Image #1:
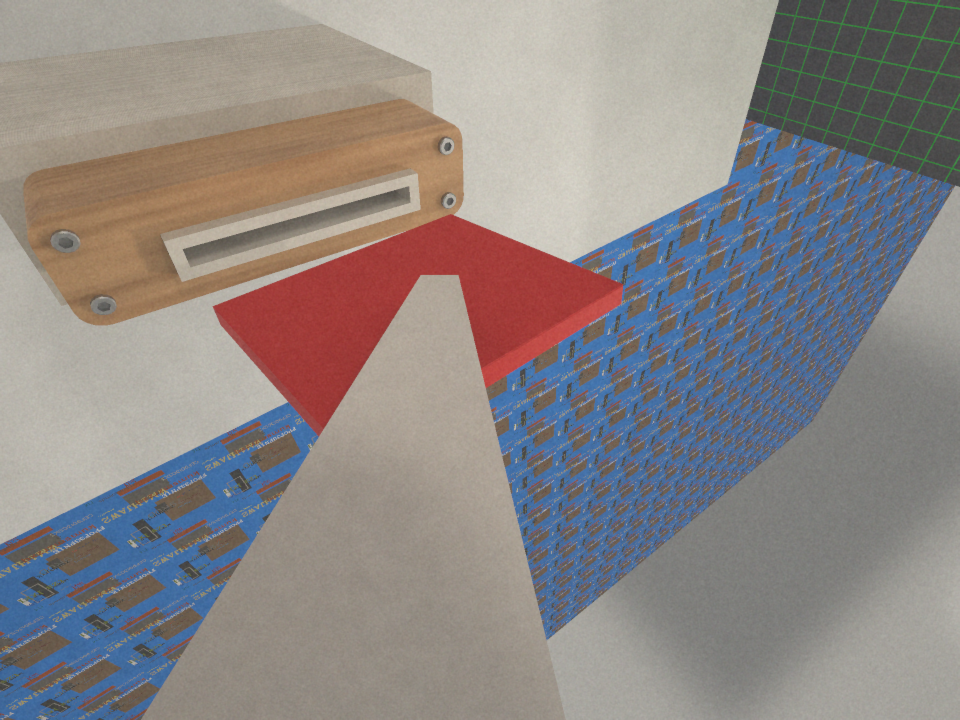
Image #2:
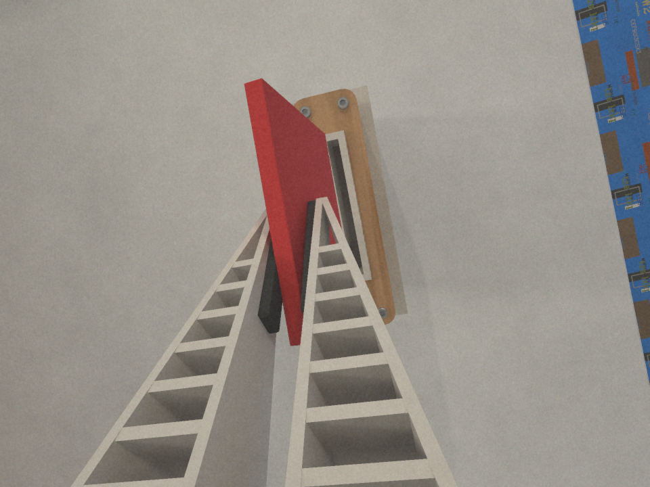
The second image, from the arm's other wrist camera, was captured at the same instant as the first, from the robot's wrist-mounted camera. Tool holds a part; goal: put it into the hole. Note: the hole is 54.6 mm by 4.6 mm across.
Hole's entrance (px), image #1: (308, 223)
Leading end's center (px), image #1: (348, 262)
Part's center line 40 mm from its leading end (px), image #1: (473, 341)
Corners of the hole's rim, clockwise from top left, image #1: (182, 249), (409, 186), (410, 202), (190, 267)
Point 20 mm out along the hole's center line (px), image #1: (342, 260)
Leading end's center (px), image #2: (333, 216)
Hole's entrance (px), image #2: (345, 209)
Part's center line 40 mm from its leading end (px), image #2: (290, 213)
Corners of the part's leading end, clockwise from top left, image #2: (313, 137), (325, 134), (353, 295), (342, 297)
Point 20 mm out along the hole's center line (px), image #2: (340, 212)
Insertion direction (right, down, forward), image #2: [0.13, -0.14, 0.98]
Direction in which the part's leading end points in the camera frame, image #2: [0.26, -0.05, 0.96]
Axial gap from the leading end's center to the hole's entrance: 24.6 mm
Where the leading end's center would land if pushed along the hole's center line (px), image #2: (340, 211)
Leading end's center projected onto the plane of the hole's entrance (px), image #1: (304, 216)
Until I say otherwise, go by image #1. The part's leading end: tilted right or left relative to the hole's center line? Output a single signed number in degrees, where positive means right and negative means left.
-6
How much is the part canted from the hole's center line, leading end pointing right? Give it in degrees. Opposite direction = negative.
-6
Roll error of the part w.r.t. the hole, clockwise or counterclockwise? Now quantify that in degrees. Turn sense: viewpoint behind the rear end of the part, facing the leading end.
0°
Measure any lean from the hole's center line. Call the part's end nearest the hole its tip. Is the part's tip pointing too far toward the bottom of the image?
Yes
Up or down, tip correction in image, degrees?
Up 6°
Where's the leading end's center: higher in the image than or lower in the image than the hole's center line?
Higher
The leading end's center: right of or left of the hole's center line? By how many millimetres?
Left, 0.5 mm
